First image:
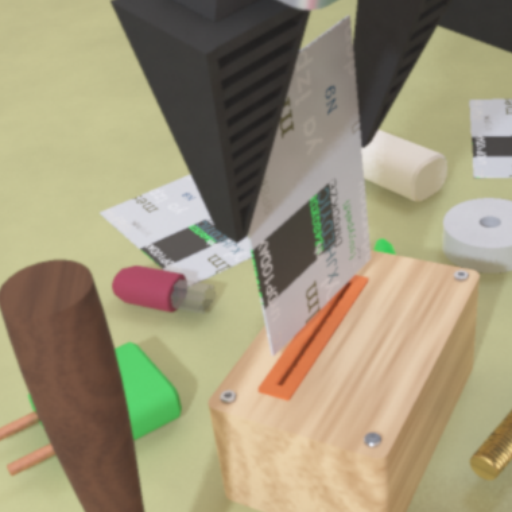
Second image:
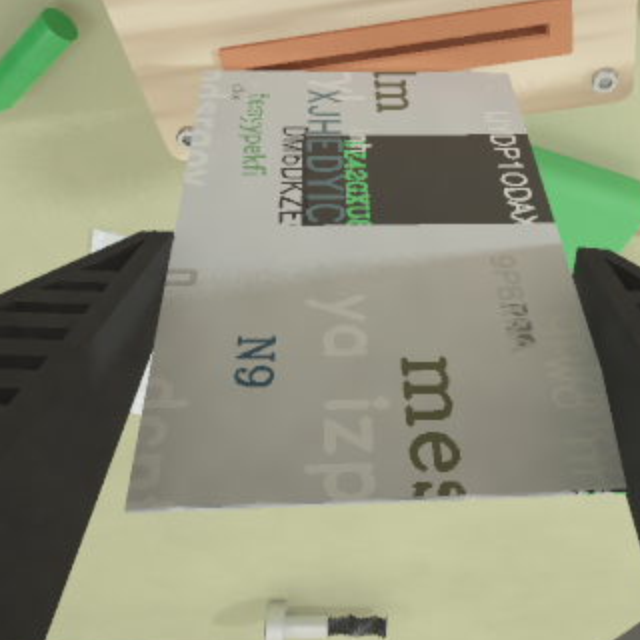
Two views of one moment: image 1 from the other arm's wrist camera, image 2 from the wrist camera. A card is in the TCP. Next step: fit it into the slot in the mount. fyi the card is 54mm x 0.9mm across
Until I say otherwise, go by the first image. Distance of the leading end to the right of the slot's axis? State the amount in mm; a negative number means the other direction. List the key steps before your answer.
Leading end at [323, 305], slot at [316, 329]
Gap along the axis ≈ 5.2 mm
Pushed straight in, it lands at [324, 317]
Its miss has a component of 8.7 px to the right
Scale that way ≈ 3.08 px/mm
Offset = 8.7 / 3.08 = 2.8 mm
Answer: 2.8
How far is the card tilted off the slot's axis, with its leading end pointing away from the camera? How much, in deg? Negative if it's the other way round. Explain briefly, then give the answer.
If it were straight, the card would be seen about 52° from end-on
It's seen about 49° from end-on
Its rear end leans 52 - 49 = 3° nearer to the camera, so its leading end points further from the camera
Answer: 3
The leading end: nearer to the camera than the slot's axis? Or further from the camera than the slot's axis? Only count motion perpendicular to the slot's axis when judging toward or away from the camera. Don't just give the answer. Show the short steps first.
The first image: leading end at [323, 305], slot at [316, 329]
The second image: leading end at [358, 73], slot at [394, 52]
Let g be the gap along the axis, d the offset away from the first image's camera, and s the offset to the right in the first image
s ≈ 2.8 mm
In the first image it looks 7.8 mm out along the axis: 0.77 g + 0.64 d = 7.8
In the second image it looks -6.4 mm across the axis (right is positive): -0.8 d - 0.6 s = -6.4
Solving: g = 5.2 mm, d = 5.9 mm
Answer: further
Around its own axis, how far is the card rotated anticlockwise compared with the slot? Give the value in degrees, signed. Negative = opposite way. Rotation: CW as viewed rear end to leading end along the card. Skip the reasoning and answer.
-12
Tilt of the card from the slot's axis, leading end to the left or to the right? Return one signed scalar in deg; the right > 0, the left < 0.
3
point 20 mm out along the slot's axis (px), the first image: [312, 280]
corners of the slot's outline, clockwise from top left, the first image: [346, 282], [351, 283], [282, 383], [277, 382]
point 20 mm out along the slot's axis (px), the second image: [393, 113]
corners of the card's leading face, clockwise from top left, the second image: [212, 70], [500, 71], [499, 76], [212, 74]
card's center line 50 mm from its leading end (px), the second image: [371, 266]
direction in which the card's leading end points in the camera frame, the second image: [-0.07, -0.72, 0.69]
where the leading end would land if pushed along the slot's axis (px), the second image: [359, 58]
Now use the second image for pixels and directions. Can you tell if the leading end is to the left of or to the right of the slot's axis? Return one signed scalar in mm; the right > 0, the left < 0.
-6.4
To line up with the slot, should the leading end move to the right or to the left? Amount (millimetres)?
right, 6.4 mm
